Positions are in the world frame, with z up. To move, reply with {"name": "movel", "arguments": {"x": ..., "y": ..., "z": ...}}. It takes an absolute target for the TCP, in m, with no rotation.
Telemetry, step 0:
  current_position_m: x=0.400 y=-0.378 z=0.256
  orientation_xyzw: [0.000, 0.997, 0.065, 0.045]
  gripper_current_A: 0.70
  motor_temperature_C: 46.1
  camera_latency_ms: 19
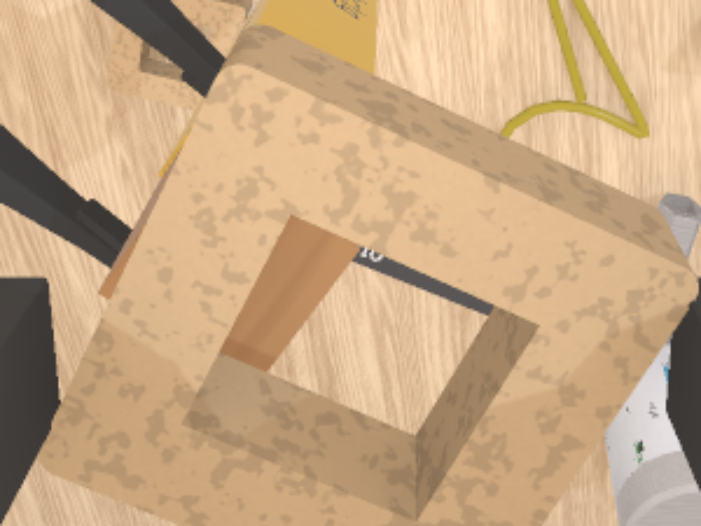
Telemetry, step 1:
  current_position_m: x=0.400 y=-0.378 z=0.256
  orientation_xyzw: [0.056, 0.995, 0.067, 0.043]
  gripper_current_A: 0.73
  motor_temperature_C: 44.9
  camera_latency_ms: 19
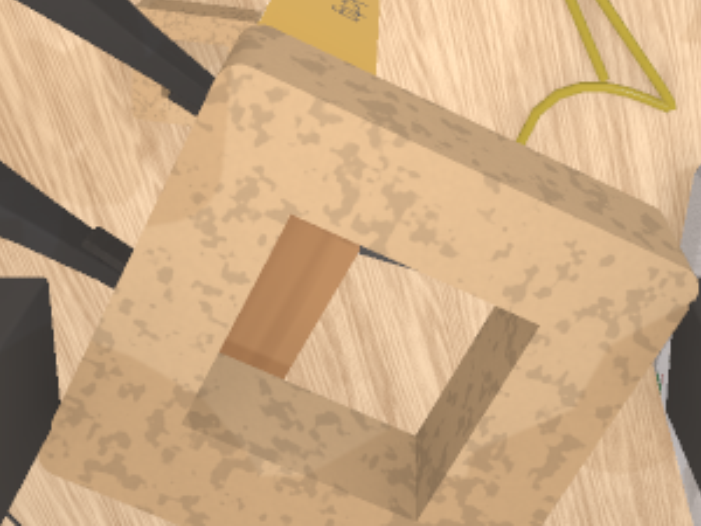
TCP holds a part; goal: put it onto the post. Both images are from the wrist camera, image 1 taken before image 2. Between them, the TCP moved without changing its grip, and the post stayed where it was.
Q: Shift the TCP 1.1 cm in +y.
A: {"name": "movel", "arguments": {"x": 0.400, "y": -0.367, "z": 0.256}}
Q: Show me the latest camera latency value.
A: 19 ms
